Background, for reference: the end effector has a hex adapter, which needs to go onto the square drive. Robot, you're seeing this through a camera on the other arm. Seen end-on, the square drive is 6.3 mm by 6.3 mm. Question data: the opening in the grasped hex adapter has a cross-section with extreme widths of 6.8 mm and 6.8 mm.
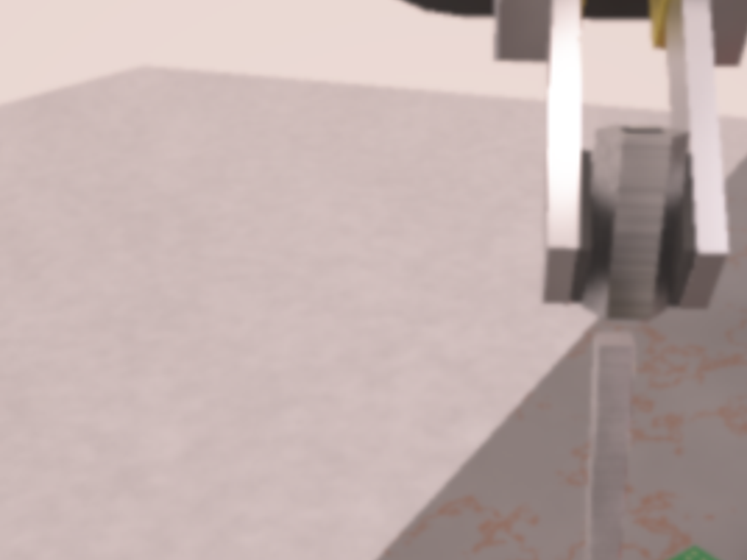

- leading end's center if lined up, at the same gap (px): [616, 315]
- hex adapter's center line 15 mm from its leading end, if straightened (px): [629, 222]
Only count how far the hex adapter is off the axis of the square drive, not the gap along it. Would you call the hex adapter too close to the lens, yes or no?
No
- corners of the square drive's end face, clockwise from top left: [594, 333], [630, 332], [636, 345], [598, 345]
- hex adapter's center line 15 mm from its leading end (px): [633, 221]
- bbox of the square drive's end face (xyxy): [594, 332, 636, 345]
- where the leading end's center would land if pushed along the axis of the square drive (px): [622, 333]
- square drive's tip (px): [614, 339]
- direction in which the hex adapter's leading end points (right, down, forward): [-0.02, 0.89, 0.46]
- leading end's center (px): [624, 309]
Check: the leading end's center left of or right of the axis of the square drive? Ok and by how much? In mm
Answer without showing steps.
1.3 mm right
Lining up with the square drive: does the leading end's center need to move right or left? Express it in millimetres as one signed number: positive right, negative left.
-1.3
